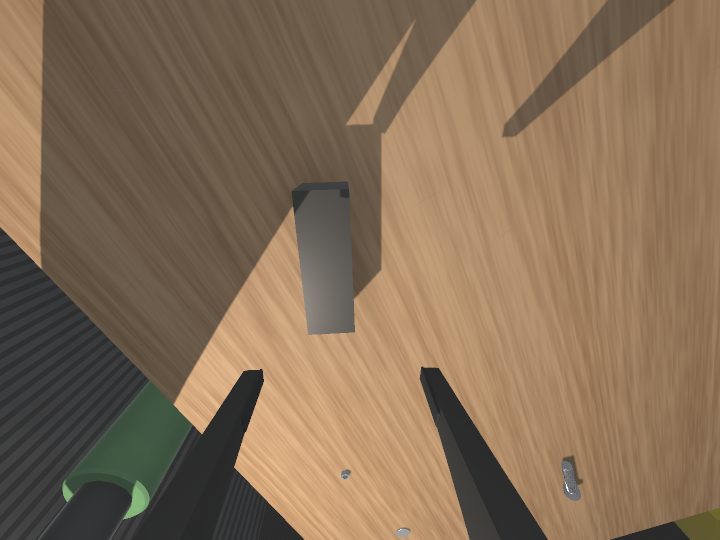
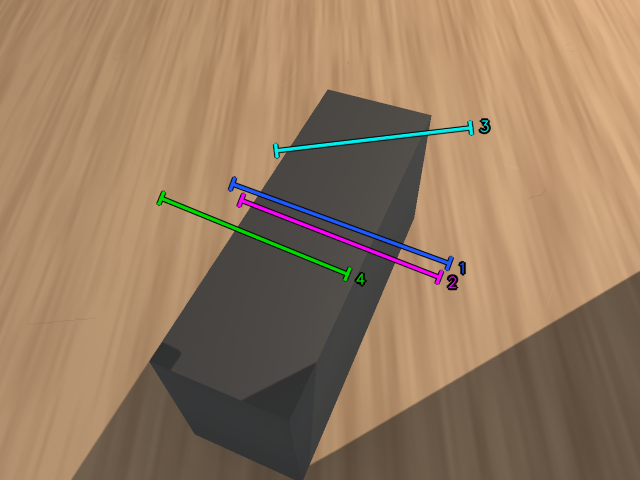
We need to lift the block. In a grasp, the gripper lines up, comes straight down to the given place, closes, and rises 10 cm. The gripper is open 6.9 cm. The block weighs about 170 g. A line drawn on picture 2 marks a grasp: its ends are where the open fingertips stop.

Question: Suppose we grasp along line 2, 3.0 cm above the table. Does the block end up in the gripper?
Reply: Yes
